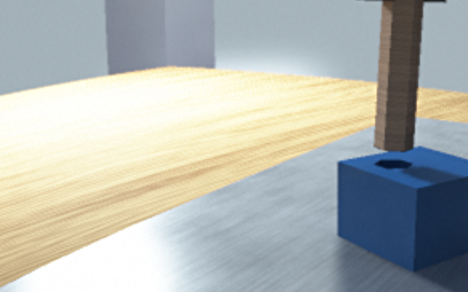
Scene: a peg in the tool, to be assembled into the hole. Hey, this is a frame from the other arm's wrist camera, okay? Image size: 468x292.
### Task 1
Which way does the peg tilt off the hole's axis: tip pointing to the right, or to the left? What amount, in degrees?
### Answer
left, 2°
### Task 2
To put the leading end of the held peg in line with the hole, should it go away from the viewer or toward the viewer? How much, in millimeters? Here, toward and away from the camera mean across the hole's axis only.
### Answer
Can't tell exactly from this view: probably between 9.0 mm toward and 4.0 mm away. A closer look or another angle would help.
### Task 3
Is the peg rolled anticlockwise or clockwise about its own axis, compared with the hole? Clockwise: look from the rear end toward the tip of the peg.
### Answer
clockwise
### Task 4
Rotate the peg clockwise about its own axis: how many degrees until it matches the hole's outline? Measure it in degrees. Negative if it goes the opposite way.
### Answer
-11
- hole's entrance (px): (393, 164)
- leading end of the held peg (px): (393, 148)
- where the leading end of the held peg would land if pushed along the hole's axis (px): (393, 163)
